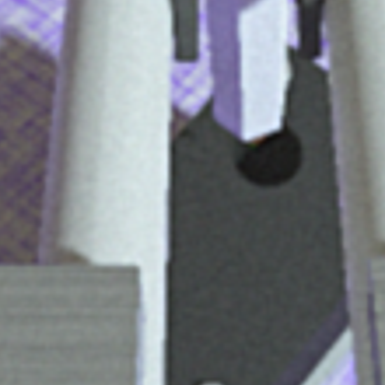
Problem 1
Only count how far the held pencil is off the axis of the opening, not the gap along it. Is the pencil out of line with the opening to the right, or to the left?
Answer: left

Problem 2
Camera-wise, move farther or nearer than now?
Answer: Farther

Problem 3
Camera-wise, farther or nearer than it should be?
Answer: Nearer

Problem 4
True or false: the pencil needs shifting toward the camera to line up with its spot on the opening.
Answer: False
